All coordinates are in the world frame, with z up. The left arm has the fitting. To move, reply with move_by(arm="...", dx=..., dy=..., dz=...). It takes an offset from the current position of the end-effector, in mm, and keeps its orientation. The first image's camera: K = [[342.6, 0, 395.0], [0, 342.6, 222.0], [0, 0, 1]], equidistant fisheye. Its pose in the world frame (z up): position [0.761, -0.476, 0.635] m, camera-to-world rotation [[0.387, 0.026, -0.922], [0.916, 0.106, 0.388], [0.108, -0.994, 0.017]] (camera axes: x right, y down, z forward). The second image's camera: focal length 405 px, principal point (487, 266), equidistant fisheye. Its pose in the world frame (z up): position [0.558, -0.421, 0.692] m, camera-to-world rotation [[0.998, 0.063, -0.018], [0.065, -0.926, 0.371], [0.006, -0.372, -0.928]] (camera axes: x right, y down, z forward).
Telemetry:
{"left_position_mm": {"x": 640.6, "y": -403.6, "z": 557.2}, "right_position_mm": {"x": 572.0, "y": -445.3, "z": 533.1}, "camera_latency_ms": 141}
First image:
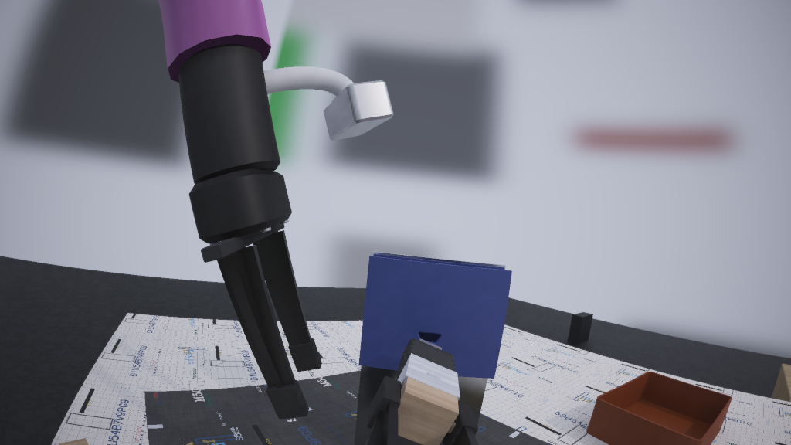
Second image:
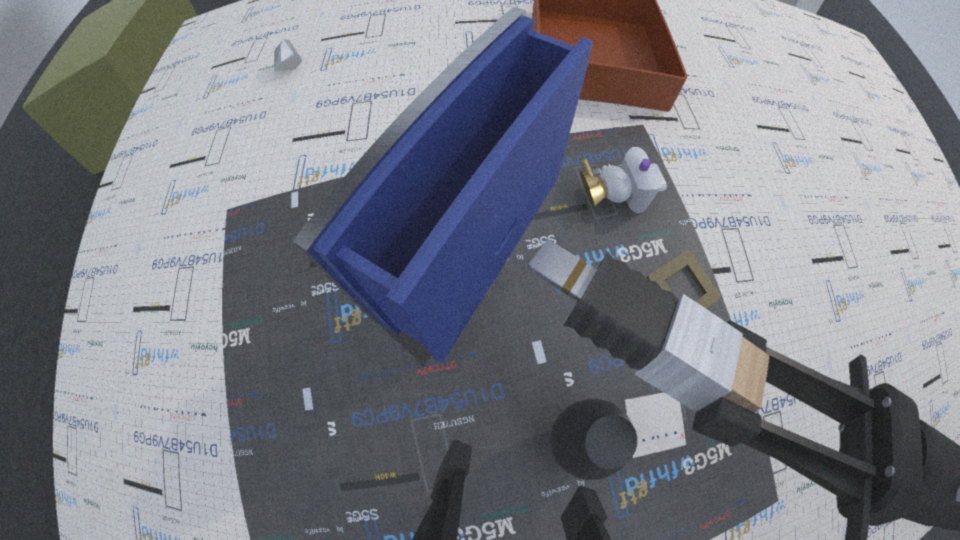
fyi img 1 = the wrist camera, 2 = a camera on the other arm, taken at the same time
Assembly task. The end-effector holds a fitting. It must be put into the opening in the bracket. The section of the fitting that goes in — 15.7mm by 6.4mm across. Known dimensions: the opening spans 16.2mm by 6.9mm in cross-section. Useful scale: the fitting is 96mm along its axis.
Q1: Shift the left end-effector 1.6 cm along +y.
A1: move_by(arm="left", dx=0.0, dy=16.0, dz=0.0)
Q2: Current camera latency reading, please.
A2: 141 ms
